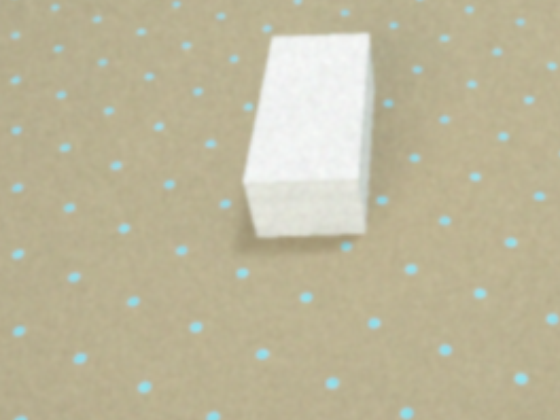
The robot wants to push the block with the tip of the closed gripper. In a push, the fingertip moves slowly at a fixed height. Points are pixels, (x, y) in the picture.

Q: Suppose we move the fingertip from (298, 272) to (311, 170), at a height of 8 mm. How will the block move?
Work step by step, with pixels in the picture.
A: In the picture, it goes mostly up.
The center of mass is at (316, 129).
The push's line passes through the center of mass.
Pushing up, through the center of mass, slides it with almost no turn.
Answer: It slides along with almost no turn.
